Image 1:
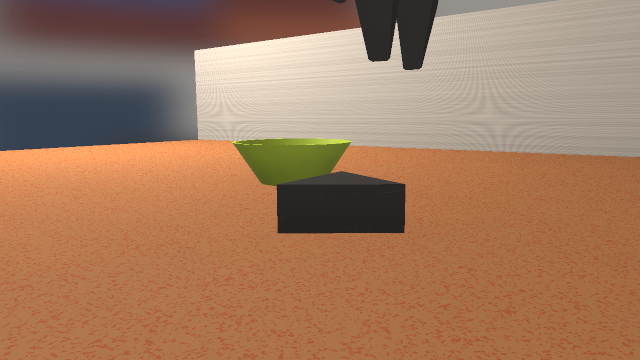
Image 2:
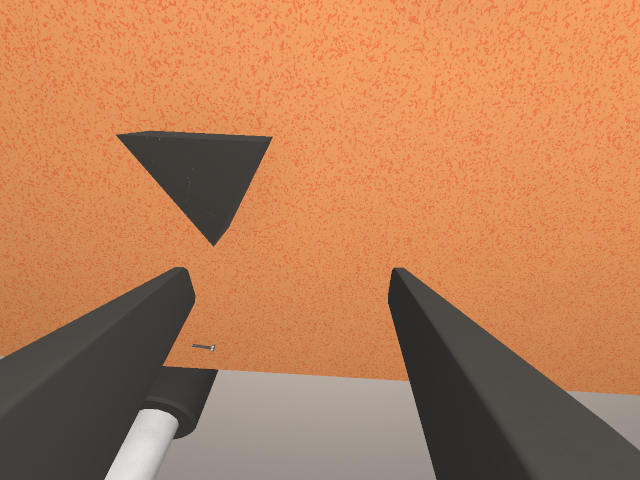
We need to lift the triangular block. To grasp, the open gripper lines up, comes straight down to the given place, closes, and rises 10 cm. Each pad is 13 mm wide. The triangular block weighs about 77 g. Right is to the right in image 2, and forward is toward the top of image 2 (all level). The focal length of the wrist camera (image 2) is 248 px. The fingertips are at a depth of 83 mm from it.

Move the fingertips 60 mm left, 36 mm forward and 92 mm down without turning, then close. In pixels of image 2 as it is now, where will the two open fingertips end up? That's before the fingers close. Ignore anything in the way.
[148, 139] and [259, 139]

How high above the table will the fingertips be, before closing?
18 mm

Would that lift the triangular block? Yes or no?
No

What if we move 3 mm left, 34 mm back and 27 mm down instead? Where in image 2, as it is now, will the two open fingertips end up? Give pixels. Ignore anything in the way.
[227, 304] and [361, 304]

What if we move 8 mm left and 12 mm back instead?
[176, 309] and [362, 309]

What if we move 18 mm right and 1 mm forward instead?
[245, 281] and [444, 281]

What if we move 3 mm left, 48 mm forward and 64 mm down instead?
[223, 117] and [363, 117]
